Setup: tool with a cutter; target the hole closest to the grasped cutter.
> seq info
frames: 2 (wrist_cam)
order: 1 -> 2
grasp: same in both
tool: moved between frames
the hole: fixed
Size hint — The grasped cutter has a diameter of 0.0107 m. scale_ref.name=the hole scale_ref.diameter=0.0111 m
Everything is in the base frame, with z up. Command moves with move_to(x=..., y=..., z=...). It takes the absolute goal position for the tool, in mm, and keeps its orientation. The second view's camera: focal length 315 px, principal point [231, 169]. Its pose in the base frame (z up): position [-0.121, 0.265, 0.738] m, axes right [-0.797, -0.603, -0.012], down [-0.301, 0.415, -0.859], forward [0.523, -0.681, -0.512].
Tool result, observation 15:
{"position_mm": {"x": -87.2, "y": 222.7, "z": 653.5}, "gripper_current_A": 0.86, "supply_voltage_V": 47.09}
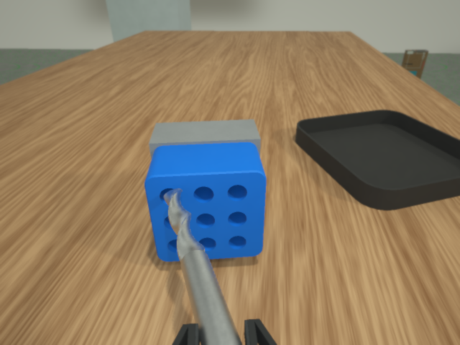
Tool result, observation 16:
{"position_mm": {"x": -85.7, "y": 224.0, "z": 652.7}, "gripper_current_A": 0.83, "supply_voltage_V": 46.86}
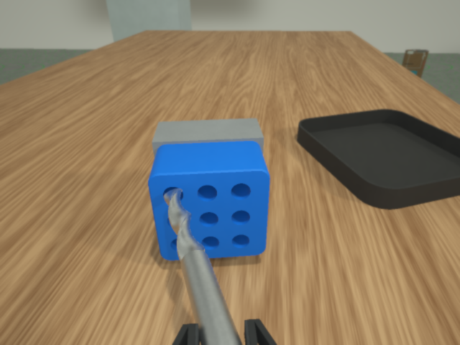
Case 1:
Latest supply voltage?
46.86 V

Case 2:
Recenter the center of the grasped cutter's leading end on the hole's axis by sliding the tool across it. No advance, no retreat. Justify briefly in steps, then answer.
Now at {"x": -85.7, "y": 224.0, "z": 652.7}
Move by {"x": 0.3, "y": 0.2, "z": -2.9}
x: -85.7 + 0.3 = -85.4
y: 224.0 + 0.2 = 224.2
z: 652.7 - 2.9 = 649.8
Answer: move_to(x=-85.4, y=224.2, z=649.8)

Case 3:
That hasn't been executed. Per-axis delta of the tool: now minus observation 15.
{"x": 1.5, "y": 1.3, "z": -0.8}
